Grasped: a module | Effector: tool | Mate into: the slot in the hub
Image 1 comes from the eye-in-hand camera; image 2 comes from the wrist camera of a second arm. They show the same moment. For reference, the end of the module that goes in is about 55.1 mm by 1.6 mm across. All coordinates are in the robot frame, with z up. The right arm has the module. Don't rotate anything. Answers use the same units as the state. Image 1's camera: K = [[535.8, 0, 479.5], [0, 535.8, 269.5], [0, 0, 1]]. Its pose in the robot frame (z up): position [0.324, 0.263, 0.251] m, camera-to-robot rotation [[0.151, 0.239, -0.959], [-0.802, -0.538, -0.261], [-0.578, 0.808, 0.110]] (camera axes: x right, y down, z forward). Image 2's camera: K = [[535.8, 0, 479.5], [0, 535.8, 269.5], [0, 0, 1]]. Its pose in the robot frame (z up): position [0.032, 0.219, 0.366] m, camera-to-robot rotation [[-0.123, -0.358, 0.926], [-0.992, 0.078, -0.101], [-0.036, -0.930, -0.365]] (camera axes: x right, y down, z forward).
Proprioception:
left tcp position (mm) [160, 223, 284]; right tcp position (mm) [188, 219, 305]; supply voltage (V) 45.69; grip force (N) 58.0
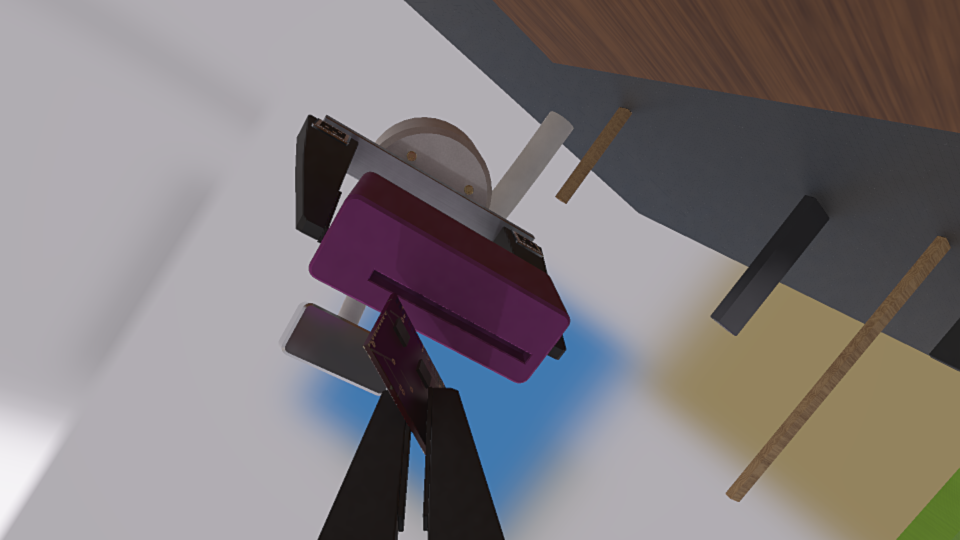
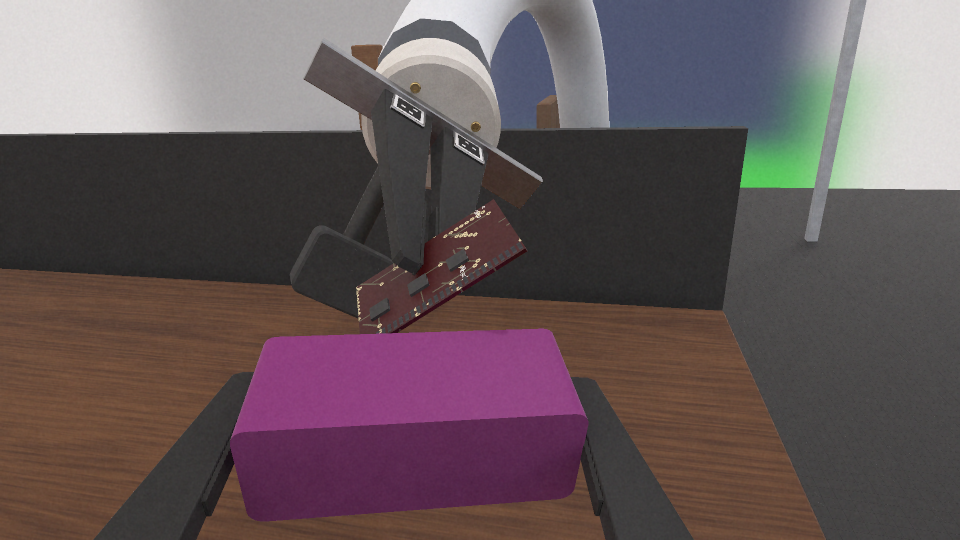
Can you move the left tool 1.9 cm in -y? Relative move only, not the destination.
[0, -19, 0]
